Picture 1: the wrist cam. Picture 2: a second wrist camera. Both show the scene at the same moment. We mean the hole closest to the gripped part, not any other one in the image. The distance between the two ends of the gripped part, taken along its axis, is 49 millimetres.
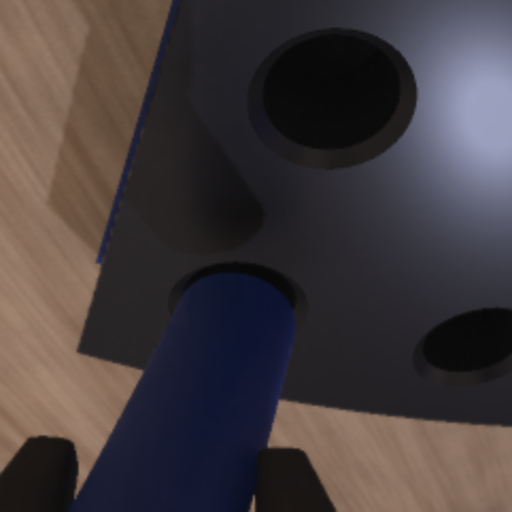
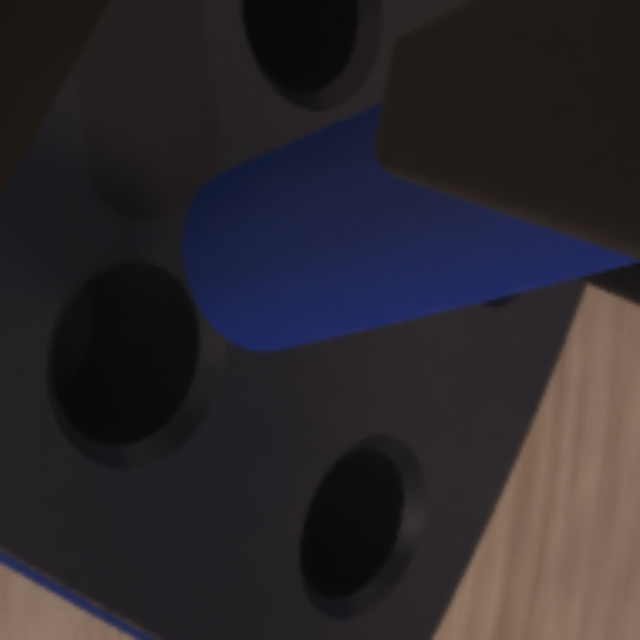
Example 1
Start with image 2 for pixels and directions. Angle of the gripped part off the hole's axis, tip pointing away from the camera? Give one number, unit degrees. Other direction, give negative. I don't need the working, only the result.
7
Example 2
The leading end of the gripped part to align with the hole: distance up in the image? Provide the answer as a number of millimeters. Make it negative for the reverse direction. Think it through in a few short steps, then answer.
Tip at (257, 258), hole at (141, 356)
Gap along the axis ≈ 11.9 mm
Pushed straight in, it lands at (172, 248)
Its miss has a component of 112.2 px up in the image
Scale that way ≈ 10.62 px/mm
Offset = 112.2 / 10.62 = 10.6 mm
Final answer: -10.6
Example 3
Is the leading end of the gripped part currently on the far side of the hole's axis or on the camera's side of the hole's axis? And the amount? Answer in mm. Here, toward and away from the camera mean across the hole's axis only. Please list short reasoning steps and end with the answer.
Image 2: tip at (257, 258), hole at (141, 356)
Image 1: tip at (235, 322), hole at (238, 309)
Let g be the gap along the axis, d the offset away from image 2's camera, and s the offset downward in image 2
s ≈ -10.6 mm
In image 2 it looks 8.0 mm out along the axis: 0.63 g + 0.77 d + 0.05 s = 8.0
In image 1 it looks 1.8 mm out along the axis: 0.75 g - 0.1 d + 0.65 s = 1.8
Solving: g = 11.8 mm, d = 1.4 mm
Final answer: 1.4 mm to the far side
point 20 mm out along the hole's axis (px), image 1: (229, 412)
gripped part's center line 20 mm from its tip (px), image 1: (201, 414)
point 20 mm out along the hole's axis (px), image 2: (288, 391)
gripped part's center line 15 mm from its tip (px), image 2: (373, 220)
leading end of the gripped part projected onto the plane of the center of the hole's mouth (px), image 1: (240, 262)
